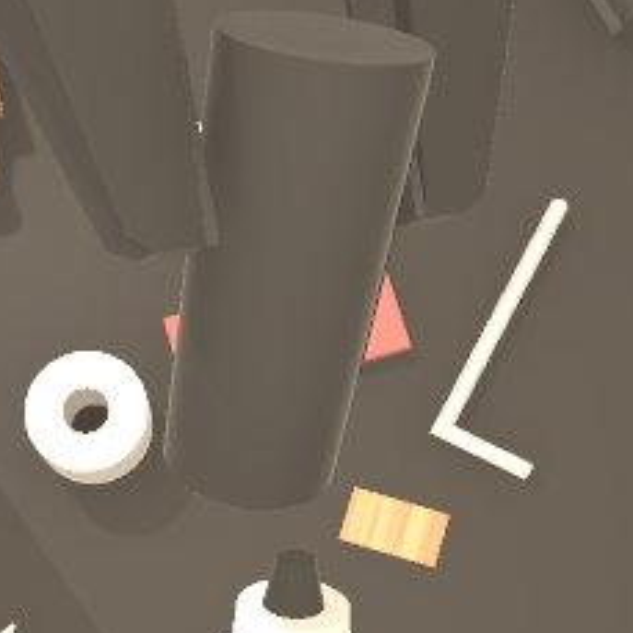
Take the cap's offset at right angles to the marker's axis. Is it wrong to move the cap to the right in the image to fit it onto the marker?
No
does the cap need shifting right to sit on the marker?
yes
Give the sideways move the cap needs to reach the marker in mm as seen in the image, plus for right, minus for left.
+5.4 mm
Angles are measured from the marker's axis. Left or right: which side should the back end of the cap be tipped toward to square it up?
Left
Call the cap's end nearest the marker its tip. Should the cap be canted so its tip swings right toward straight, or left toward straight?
Right
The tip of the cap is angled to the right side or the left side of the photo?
It is angled to the left side.
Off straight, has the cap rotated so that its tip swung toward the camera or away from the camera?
Away from the camera
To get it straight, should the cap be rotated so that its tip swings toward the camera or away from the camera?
Toward the camera
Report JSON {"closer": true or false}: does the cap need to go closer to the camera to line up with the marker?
{"closer": false}
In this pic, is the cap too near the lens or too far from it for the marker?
Too near
